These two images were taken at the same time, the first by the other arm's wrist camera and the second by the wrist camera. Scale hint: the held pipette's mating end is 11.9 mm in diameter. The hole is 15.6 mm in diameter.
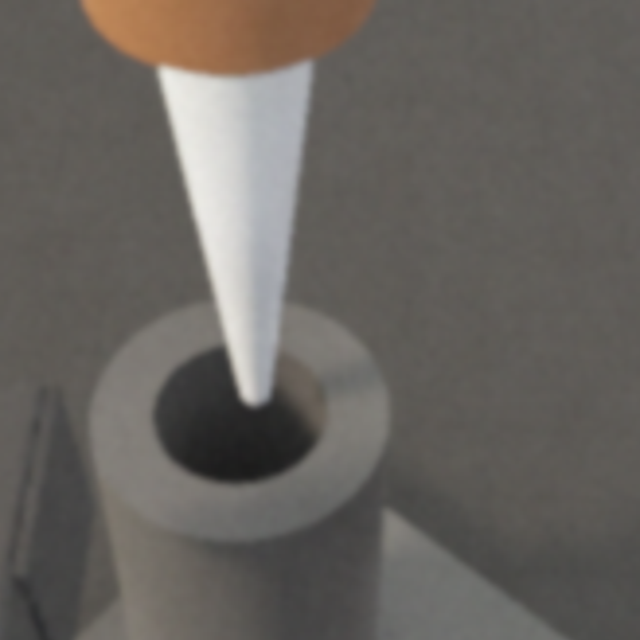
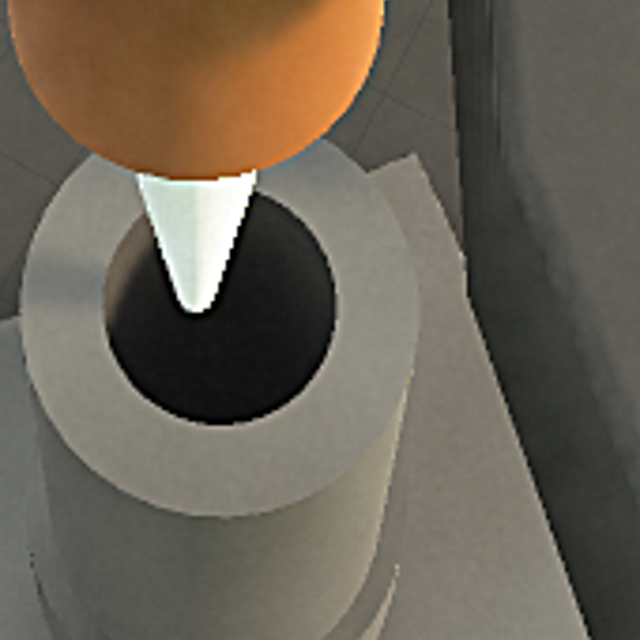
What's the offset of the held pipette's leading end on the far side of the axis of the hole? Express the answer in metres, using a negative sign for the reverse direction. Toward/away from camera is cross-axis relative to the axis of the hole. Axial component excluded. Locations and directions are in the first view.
0.0006
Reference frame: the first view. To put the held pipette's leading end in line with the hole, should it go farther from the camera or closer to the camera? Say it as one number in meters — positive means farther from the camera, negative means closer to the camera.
-0.0006
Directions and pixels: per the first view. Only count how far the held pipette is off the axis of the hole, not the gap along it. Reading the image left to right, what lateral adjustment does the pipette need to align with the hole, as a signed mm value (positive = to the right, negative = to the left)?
-1.5 mm
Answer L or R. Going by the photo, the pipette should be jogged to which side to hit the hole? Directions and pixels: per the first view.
L
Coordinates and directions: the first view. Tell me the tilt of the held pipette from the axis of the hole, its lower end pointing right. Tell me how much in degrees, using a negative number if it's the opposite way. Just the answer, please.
0.0
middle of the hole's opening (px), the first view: [240, 411]
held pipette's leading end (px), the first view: [256, 392]
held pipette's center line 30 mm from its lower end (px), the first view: [241, 151]
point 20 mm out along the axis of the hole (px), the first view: [229, 263]
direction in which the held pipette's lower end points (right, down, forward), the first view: [-0.04, 0.67, 0.75]
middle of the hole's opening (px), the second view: [219, 301]
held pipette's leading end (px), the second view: [195, 293]
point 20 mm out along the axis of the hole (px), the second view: [222, 191]
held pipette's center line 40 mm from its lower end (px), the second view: [195, 43]
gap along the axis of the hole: 0.0018 m
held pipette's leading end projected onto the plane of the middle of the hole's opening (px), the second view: [195, 302]
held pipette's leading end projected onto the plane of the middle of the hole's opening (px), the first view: [256, 404]
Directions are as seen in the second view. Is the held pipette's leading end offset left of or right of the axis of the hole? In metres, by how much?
left, 0.0016 m
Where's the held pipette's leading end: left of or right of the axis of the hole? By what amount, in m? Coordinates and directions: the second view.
left, 0.0016 m
